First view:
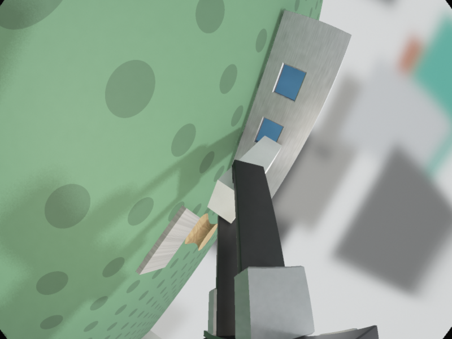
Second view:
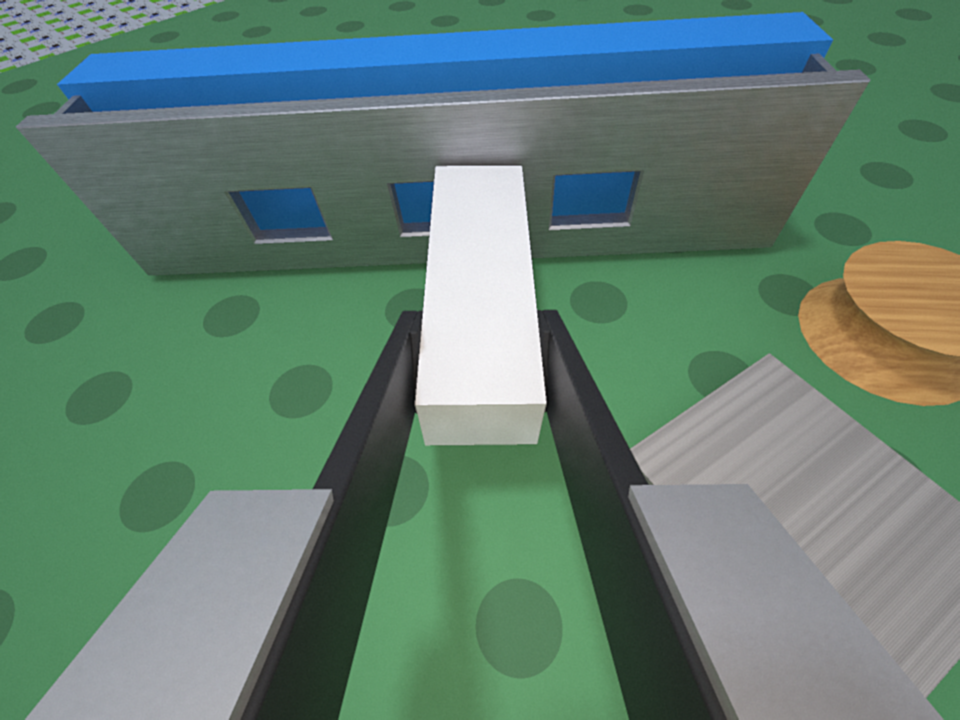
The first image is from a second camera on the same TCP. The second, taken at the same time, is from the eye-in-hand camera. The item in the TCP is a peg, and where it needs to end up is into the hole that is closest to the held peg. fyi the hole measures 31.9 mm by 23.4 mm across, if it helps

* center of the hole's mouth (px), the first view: (267, 134)
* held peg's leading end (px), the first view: (267, 151)
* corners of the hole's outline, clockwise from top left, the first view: (263, 117), (282, 127), (271, 151), (253, 141)
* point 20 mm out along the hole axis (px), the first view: (262, 140)
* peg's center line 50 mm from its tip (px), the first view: (251, 171)
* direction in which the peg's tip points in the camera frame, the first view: [0.50, -0.44, 0.75]
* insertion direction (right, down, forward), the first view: [0.50, -0.44, 0.75]
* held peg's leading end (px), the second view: (479, 193)
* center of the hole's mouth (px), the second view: (436, 209)
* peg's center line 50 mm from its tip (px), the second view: (479, 288)
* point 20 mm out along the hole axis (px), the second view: (433, 243)
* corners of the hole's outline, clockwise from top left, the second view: (389, 185), (473, 181), (477, 231), (402, 234)
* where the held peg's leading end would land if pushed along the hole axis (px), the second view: (478, 189)
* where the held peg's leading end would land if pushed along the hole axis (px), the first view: (268, 150)
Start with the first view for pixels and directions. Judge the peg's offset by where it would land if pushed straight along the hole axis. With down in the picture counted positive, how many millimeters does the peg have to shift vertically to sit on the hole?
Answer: -19.2 mm
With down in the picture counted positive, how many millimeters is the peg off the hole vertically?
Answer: 19.2 mm
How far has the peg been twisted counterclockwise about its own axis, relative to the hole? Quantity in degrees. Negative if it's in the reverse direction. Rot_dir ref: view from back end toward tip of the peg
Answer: -3
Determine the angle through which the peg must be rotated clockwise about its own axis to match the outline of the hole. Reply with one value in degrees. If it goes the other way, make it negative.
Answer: -3
